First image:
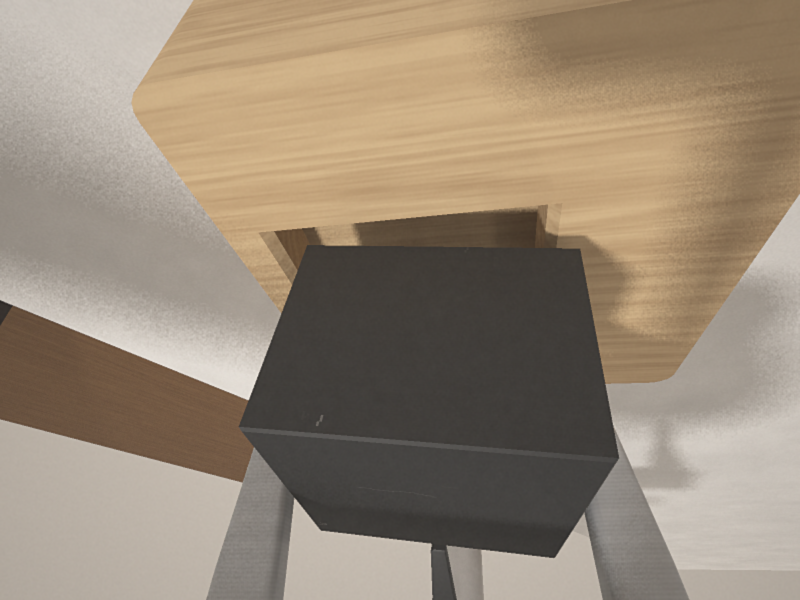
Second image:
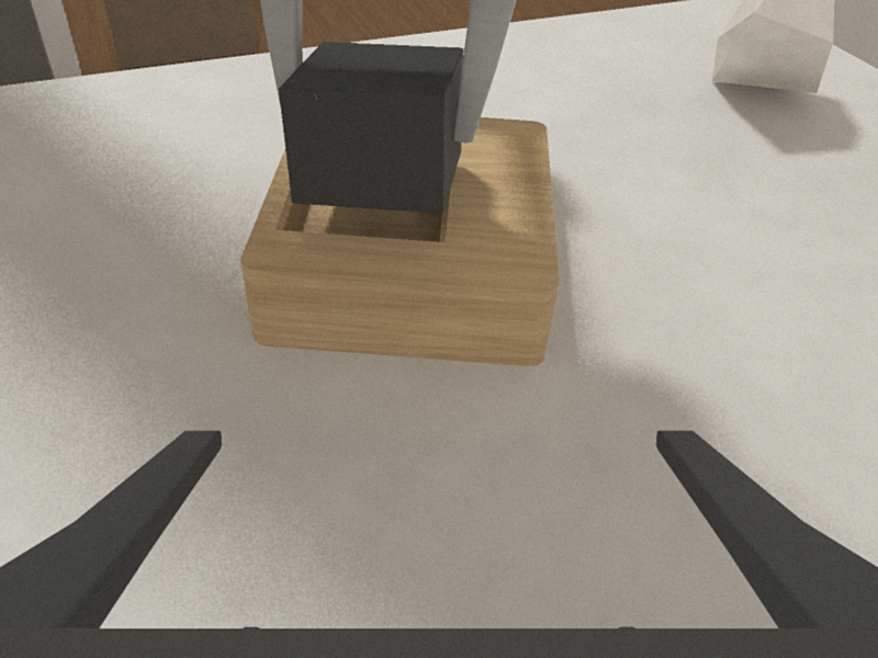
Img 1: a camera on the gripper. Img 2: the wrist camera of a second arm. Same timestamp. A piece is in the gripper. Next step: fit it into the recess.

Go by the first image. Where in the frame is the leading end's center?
(441, 327)
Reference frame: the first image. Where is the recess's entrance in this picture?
(423, 303)
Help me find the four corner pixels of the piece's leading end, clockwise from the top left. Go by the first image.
(307, 243), (579, 246), (542, 391), (352, 379)
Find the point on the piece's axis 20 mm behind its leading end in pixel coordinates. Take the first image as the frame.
(434, 406)
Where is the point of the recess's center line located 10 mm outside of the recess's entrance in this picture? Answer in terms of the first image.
(421, 340)
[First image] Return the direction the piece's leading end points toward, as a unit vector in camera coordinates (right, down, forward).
[0.13, -0.75, 0.65]
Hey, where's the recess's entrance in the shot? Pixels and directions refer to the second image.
(370, 189)
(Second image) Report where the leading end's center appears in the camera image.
(382, 176)
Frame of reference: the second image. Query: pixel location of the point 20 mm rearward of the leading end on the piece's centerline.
(379, 122)
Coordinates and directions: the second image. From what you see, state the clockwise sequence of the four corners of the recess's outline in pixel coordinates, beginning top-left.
(311, 146), (448, 156), (439, 238), (282, 226)
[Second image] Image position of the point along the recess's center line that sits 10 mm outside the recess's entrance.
(370, 165)
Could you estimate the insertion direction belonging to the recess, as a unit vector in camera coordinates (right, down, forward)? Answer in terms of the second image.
[-0.05, 0.73, 0.68]
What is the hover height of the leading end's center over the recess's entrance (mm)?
6.4
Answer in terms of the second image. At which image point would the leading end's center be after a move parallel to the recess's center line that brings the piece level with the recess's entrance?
(382, 191)
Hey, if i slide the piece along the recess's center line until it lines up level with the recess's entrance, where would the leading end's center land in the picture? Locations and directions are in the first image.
(441, 304)
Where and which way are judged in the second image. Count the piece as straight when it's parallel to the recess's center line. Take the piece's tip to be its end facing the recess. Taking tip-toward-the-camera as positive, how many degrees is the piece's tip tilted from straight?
8 degrees
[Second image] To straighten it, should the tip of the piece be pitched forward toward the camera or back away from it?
The tip should be pitched back away from the camera.
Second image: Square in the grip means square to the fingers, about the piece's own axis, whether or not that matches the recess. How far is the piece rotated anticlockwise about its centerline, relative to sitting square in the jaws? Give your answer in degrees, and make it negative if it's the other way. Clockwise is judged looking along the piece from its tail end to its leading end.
+1
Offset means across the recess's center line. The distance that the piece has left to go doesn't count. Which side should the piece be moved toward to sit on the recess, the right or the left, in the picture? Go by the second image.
left
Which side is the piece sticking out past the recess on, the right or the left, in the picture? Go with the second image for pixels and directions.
right
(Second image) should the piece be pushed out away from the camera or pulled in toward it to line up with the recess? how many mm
pushed out away from the camera, 1.7 mm
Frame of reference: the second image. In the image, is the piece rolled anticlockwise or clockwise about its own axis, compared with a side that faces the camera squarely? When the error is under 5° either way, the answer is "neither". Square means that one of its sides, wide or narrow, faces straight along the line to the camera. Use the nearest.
Clockwise
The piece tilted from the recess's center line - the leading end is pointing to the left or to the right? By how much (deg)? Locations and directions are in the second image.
2° right
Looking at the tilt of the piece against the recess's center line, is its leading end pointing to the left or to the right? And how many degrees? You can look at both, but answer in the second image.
2° right
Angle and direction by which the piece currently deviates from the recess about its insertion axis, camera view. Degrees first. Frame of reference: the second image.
5° clockwise
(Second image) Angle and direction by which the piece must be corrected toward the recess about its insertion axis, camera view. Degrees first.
5° counterclockwise
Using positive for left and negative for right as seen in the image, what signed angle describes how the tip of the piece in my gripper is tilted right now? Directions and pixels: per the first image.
-4°
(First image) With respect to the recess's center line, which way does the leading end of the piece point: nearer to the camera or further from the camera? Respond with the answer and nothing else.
Further
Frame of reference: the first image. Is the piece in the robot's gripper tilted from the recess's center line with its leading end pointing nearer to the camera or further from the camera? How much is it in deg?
7° further
